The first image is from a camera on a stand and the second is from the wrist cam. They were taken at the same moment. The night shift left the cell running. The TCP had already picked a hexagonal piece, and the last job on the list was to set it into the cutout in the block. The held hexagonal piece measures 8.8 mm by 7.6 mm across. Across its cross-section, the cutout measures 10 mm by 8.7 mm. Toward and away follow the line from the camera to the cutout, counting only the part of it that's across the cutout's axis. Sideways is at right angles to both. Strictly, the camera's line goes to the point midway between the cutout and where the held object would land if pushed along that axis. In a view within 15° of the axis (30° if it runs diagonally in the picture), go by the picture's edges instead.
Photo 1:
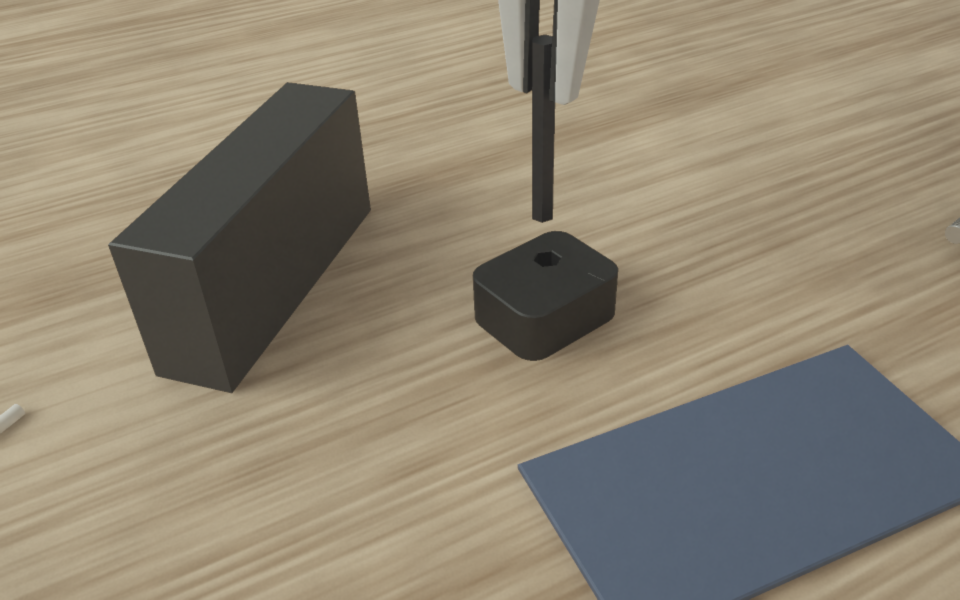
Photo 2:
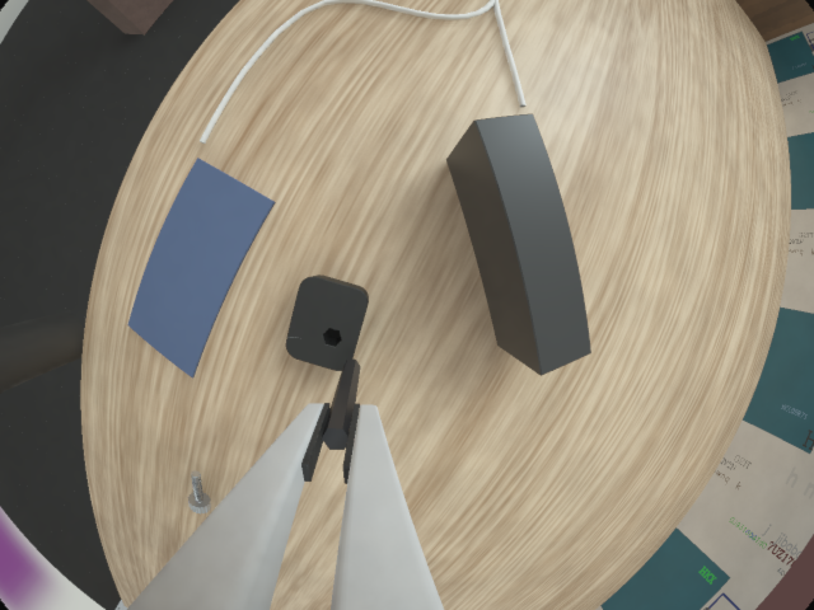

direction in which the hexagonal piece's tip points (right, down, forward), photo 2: [-0.10, -0.13, 0.99]
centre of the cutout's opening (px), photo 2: (332, 337)

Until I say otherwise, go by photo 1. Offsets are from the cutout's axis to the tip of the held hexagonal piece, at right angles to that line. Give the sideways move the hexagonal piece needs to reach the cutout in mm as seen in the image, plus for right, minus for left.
+1.9 mm
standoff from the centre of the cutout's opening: 7.1 mm
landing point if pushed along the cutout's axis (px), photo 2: (352, 362)
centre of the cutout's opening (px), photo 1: (547, 258)
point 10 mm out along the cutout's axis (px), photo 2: (329, 342)
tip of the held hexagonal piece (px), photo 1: (542, 216)
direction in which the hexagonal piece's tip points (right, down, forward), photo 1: [0.03, 0.77, 0.63]
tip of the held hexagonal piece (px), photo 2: (351, 366)

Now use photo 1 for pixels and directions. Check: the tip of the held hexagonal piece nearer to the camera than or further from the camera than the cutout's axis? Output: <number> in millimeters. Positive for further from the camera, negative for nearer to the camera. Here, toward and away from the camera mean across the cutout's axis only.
16.7

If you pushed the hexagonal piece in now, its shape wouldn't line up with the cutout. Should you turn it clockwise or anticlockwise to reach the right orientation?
Turn it clockwise.

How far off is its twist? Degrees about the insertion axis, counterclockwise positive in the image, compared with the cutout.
+16.1
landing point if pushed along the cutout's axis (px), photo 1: (542, 232)
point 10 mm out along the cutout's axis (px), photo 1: (547, 235)
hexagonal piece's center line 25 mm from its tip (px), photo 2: (347, 385)
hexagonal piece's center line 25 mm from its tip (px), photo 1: (543, 157)
